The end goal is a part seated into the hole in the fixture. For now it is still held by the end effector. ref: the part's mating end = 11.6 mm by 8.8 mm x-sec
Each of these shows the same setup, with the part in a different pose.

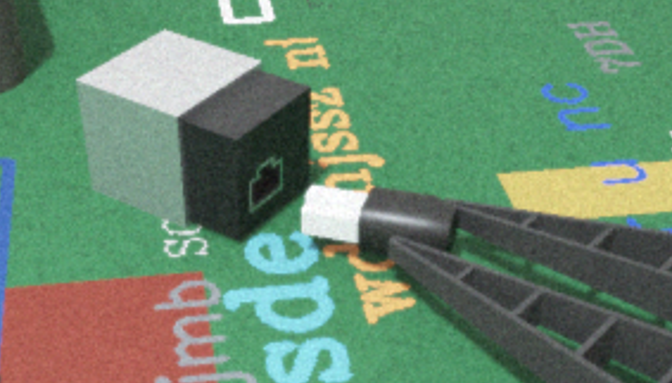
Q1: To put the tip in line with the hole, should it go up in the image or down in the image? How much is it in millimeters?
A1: up, 1.8 mm
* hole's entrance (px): (266, 185)
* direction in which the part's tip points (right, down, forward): [-0.95, -0.20, 0.25]

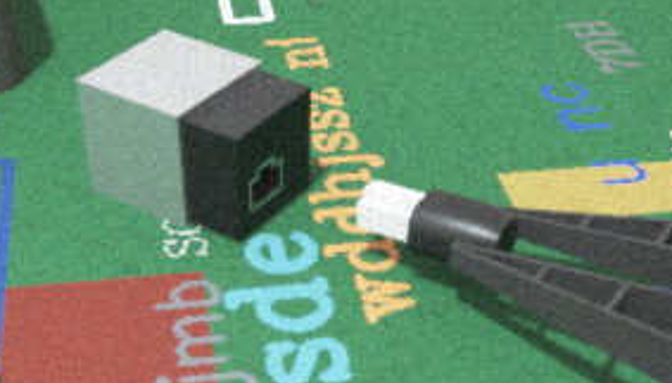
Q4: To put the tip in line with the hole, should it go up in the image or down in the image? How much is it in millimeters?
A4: down, 4.6 mm
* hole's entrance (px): (266, 185)
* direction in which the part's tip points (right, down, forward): [-0.83, -0.34, 0.44]

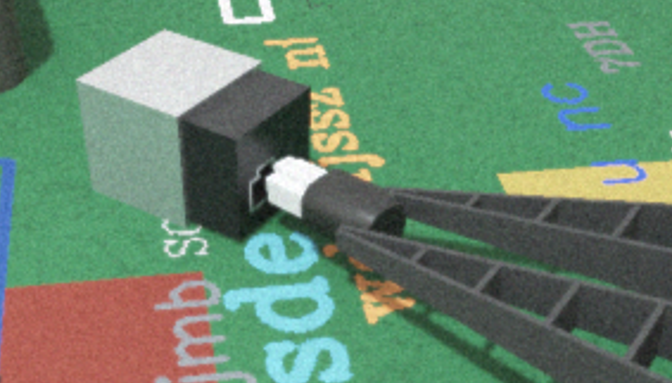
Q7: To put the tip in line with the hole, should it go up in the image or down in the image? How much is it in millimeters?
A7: down, 2.9 mm
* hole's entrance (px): (266, 185)
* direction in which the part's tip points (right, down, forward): [-0.67, -0.44, 0.60]

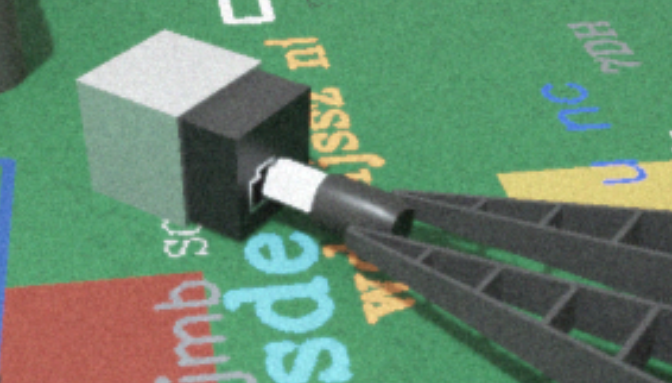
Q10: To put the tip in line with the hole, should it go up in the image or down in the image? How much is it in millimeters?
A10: down, 2.2 mm
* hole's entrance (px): (266, 185)
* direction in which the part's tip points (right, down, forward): [-0.83, -0.41, 0.38]

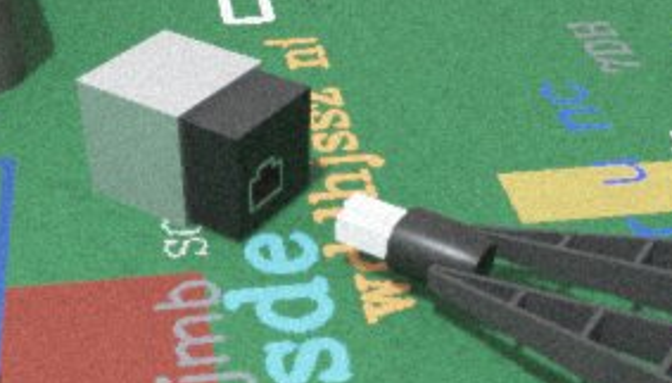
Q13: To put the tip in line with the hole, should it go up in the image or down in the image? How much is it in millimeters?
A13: 0.0 mm
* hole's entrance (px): (266, 185)
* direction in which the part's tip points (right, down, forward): [-0.83, -0.39, 0.39]

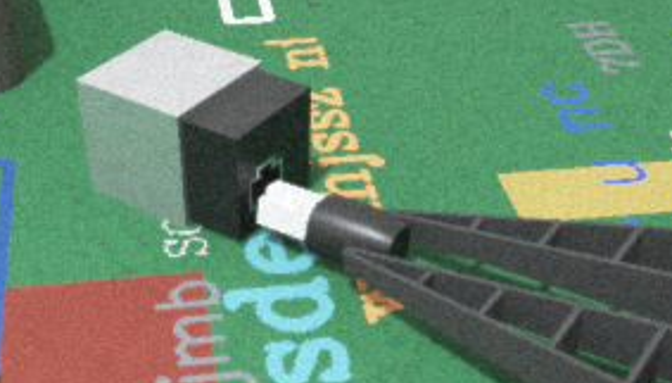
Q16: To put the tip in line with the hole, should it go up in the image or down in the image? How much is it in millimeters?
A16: up, 3.9 mm
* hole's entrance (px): (266, 185)
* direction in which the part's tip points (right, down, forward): [-0.85, -0.37, 0.37]

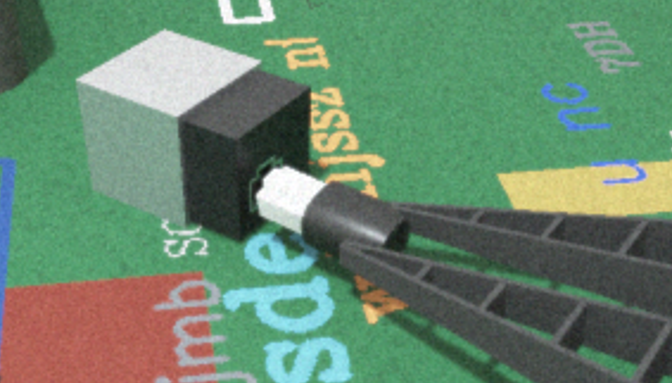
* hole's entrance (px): (266, 185)
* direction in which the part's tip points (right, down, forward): [-0.79, -0.43, 0.43]

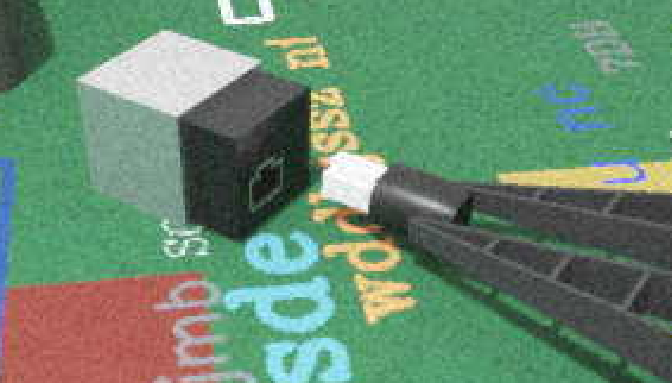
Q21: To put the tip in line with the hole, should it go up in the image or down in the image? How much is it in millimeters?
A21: down, 8.7 mm
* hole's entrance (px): (266, 185)
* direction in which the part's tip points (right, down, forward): [-0.83, -0.39, 0.39]
